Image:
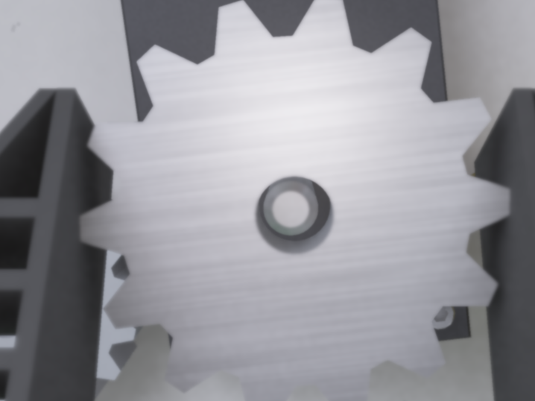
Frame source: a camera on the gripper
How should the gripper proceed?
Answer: It's lined up and straight, so push it straight on.
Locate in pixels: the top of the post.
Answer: (290, 209)
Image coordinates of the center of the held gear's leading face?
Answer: (294, 205)
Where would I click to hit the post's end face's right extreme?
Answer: (308, 209)
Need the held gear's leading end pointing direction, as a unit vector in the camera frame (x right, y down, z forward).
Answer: [0.00, -0.10, 0.99]
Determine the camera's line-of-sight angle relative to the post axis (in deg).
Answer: 7°
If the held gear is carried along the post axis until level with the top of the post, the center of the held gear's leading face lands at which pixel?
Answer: (294, 205)
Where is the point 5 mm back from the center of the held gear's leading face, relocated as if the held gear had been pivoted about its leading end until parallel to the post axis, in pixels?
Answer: (294, 211)
